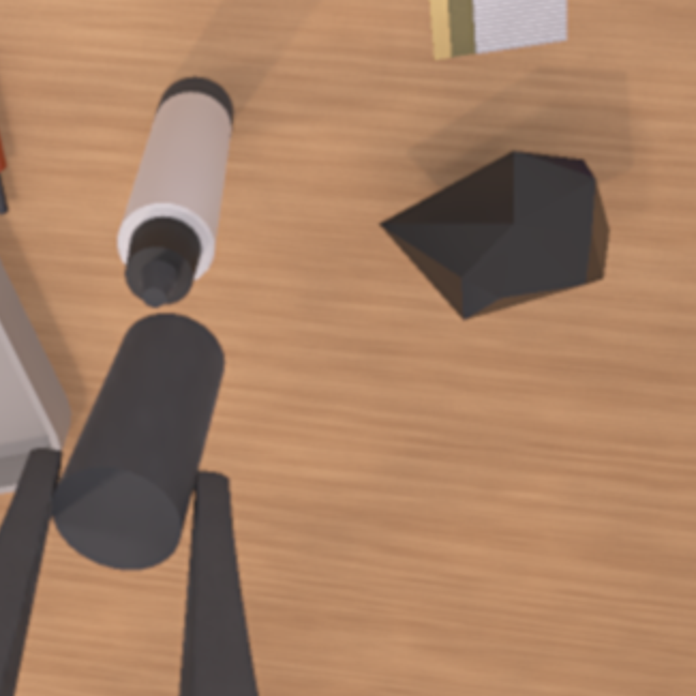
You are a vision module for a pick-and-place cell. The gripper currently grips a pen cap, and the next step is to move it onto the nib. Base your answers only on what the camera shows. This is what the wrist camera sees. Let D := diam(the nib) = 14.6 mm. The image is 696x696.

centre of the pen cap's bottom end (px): (172, 357)
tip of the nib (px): (154, 298)
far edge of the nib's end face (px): (152, 307)
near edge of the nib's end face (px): (156, 288)
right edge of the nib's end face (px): (165, 300)
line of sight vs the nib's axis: 36 degrees
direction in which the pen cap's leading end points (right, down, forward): [0.21, -0.43, 0.88]
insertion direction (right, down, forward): [0.12, -0.48, 0.87]
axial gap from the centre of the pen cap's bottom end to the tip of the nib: 13.7 mm
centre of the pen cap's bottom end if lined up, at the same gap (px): (143, 344)
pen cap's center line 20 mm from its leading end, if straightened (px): (158, 439)
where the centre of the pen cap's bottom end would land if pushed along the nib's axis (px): (181, 310)
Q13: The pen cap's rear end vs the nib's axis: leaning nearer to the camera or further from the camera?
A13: nearer
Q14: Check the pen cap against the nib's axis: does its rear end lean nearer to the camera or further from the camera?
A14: nearer
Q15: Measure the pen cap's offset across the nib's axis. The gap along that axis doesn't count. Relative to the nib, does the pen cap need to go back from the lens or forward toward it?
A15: Forward toward the lens, 1.4 mm.
